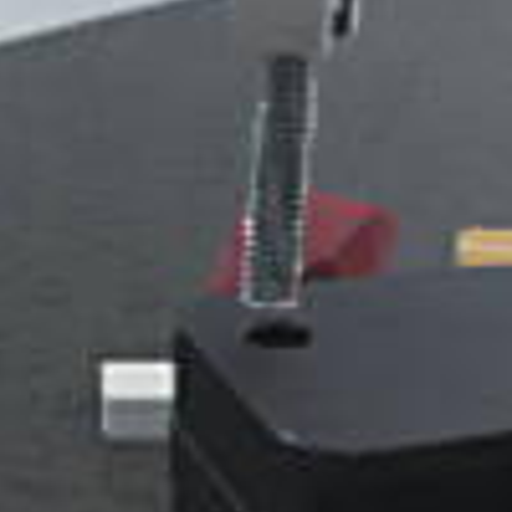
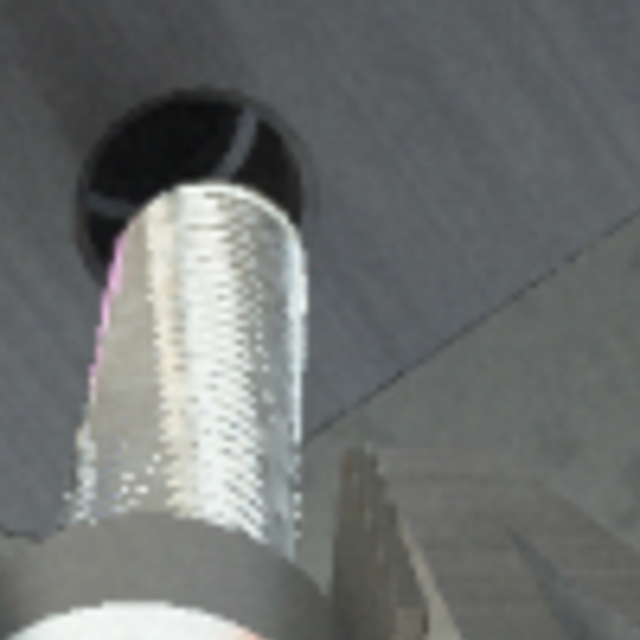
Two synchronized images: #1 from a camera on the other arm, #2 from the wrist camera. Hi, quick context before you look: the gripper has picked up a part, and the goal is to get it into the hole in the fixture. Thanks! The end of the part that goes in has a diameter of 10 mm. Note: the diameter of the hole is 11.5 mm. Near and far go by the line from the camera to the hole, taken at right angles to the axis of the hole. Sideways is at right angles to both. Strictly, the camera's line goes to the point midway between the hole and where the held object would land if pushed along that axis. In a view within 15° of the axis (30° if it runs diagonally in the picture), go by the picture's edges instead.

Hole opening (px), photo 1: (277,333)
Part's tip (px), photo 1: (269,304)
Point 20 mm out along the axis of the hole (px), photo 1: (283,222)
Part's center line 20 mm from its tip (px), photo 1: (278,186)
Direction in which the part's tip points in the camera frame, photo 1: [-0.08, 0.98, 0.19]
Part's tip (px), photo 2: (210,271)
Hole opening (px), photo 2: (196,209)
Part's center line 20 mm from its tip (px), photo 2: (192,412)
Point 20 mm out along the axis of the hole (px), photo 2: (260,335)
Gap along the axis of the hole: 5.2 mm
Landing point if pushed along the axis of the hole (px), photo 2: (195,241)
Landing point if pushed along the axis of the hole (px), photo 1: (267,332)
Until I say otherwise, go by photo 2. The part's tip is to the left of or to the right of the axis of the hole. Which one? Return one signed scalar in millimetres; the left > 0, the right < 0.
0.8
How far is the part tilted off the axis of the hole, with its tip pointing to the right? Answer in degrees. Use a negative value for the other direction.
10
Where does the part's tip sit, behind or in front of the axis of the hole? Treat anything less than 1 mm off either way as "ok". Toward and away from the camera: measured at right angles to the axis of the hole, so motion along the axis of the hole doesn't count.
Behind
